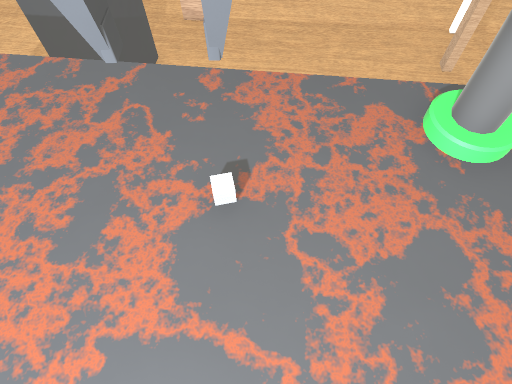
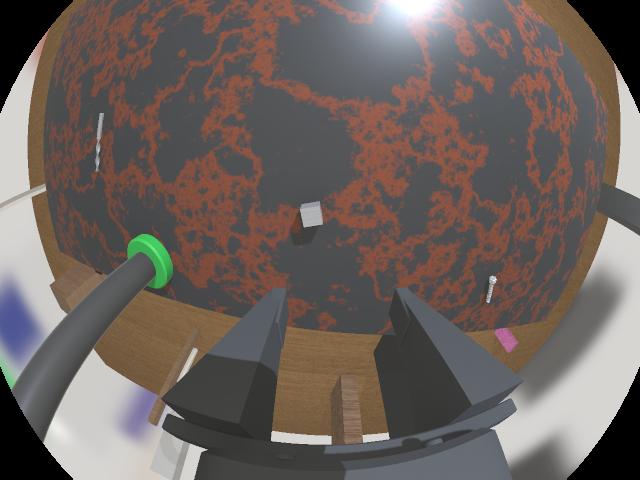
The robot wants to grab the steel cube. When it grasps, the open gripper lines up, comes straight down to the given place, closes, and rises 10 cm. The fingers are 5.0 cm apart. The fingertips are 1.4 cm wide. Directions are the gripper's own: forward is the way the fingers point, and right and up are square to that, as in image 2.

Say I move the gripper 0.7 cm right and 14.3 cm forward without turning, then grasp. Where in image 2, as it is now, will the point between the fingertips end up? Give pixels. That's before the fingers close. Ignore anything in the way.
(336, 212)

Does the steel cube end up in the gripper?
No

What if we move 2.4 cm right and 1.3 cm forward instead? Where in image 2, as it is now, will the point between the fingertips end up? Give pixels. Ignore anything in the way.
(383, 286)

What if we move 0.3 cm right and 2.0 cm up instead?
(351, 268)

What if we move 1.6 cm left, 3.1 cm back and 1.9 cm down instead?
(303, 380)

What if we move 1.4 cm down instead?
(338, 323)

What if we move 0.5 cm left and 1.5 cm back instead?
(331, 326)

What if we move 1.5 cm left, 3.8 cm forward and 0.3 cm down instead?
(312, 266)

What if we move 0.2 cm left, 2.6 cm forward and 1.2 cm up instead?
(335, 255)

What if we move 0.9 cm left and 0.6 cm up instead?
(321, 292)
